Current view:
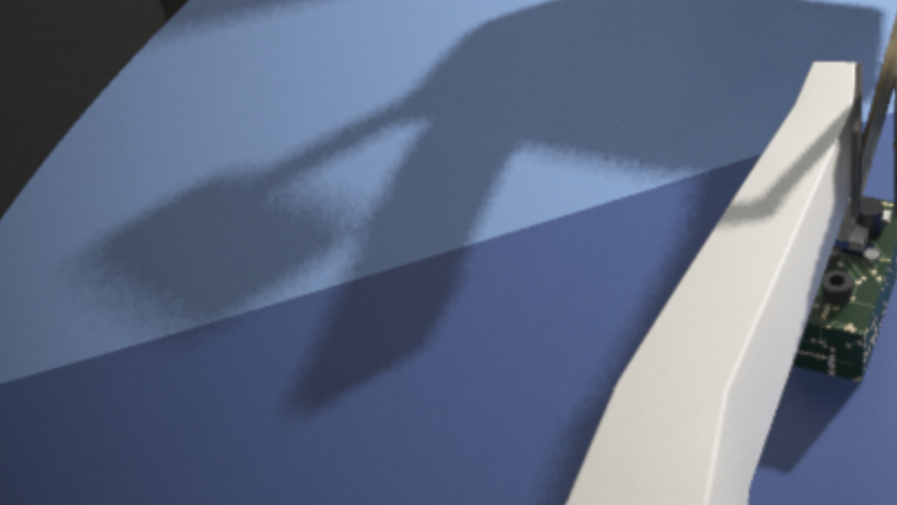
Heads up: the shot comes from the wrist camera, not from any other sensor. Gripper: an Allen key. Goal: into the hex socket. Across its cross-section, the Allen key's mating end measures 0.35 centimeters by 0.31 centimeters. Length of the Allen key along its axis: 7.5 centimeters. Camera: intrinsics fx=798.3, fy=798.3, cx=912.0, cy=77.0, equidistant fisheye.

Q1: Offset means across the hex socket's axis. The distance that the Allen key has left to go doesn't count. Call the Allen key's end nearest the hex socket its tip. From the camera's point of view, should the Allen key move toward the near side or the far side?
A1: Toward the near side.
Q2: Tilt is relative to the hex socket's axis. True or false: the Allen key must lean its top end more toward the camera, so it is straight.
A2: False
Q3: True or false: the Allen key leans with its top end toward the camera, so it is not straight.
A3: True
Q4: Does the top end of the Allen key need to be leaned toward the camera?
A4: No
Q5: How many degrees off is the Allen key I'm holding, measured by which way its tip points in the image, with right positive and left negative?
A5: -9°
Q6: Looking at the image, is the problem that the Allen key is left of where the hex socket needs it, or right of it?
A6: It's right of it.
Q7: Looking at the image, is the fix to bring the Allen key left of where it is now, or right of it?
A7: The fix is to bring it left.
